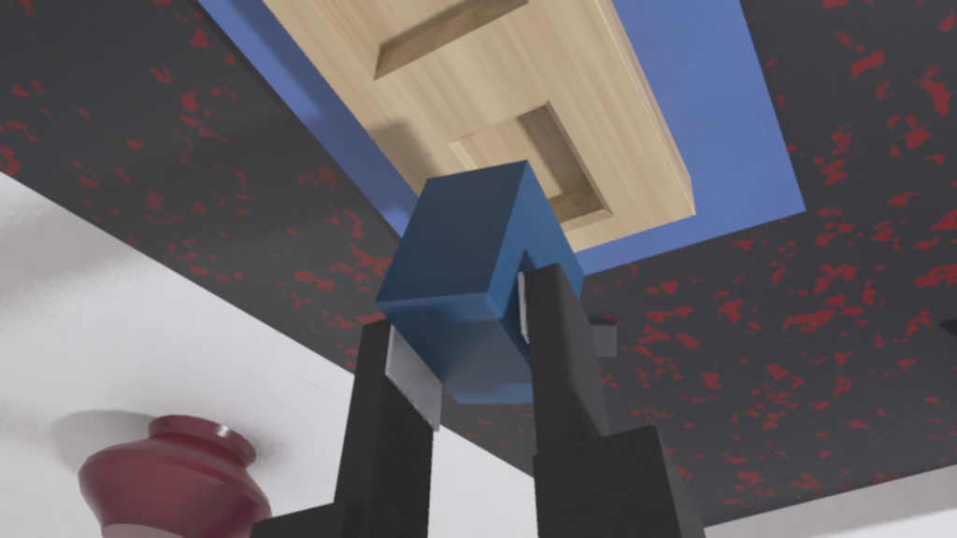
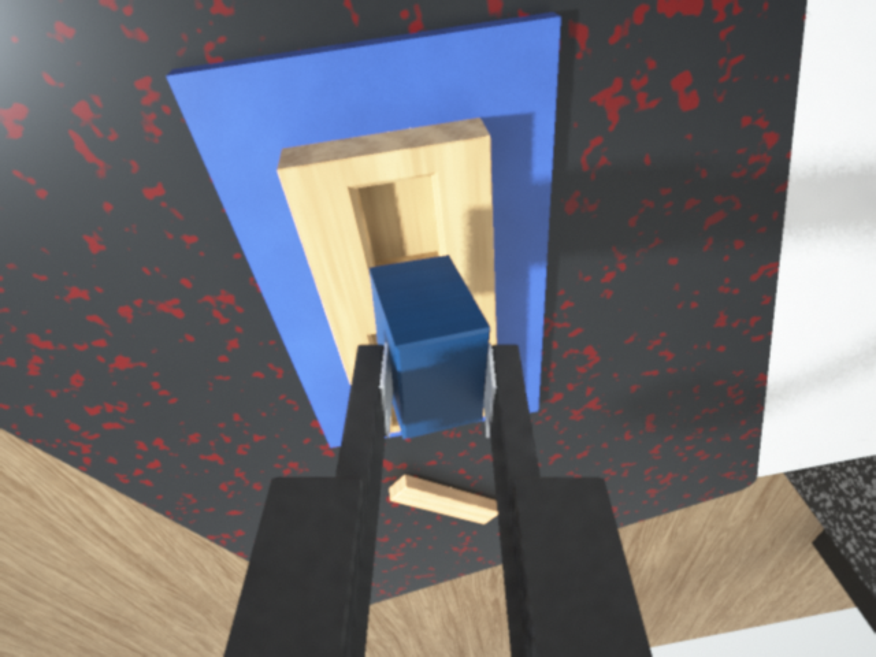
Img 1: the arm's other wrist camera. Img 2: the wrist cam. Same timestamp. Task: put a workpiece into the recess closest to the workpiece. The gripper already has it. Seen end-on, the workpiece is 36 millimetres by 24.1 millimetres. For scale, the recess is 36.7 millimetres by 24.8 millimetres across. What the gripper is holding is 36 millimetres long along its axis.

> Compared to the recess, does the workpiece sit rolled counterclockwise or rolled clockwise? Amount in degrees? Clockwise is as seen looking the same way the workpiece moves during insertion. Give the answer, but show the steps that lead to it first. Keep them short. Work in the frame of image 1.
Across its leading end, its midline runs from (466, 231) to (555, 218)
Matched to the recess, that would run from (469, 234) to (553, 215)
So it's rolled about 6° clockwise
Final answer: Clockwise, 6°
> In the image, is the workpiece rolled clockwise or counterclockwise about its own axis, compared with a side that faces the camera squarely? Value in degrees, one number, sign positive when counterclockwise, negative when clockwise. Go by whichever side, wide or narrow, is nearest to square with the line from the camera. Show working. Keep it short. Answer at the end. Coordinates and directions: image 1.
Across its leading end, its midline runs from (466, 231) to (555, 218)
Square to the camera, that would run from (462, 211) to (556, 239)
So it's rolled about 35° counterclockwise
Final answer: +35
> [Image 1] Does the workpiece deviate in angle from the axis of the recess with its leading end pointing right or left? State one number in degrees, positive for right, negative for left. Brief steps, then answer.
Leading end at (509, 225)
30 mm back along its center line: (477, 332)
If it were straight, that would be at (496, 328)
The difference has a component of 18.6 px left
At about 5.02 px/mm, that's 18.6 / 5.02 = 3.7 mm
Its rear end leans asin(3.7 / 30) = 7° that way, so its leading end points right
Final answer: +7
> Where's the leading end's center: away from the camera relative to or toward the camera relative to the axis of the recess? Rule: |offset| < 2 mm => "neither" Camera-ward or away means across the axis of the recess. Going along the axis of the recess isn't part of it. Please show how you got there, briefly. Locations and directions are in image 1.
Image 1: leading end at (509, 225), recess at (533, 180)
Image 2: leading end at (411, 307), recess at (402, 234)
Let g be the gap along the axis, d the offset away from image 1's camera, and s the offset to the right in image 1
s ≈ -4.6 mm
In image 1 it looks 10.6 mm out along the axis: 0.63 g + 0.78 d + 0.02 s = 10.6
In image 2 it looks 22.9 mm out along the axis: 0.52 g - 0.73 d - 0.45 s = 22.9
Solving: g = 27.8 mm, d = -8.7 mm
Final answer: Toward
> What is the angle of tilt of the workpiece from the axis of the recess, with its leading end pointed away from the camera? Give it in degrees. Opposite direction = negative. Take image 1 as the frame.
-5
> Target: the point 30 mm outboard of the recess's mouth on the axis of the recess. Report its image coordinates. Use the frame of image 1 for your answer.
(525, 261)
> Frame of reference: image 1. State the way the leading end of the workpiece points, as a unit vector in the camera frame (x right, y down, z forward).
[0.24, -0.76, 0.60]
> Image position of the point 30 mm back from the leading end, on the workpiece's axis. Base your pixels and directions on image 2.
(438, 373)
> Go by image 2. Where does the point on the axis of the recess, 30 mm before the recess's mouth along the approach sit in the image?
(410, 287)
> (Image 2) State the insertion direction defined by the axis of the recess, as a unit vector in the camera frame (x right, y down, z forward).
[-0.14, -0.67, 0.73]
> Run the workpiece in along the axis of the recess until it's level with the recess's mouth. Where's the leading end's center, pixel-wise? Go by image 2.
(403, 258)
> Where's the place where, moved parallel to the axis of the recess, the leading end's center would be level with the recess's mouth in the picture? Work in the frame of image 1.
(518, 152)
